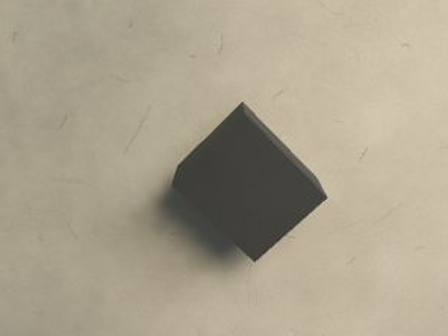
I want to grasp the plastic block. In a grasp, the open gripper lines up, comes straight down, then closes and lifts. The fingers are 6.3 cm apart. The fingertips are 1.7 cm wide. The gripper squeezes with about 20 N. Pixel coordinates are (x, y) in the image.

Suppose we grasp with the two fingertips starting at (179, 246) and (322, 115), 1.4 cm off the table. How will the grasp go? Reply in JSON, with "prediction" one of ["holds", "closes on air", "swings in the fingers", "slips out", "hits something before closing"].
{"prediction": "holds"}
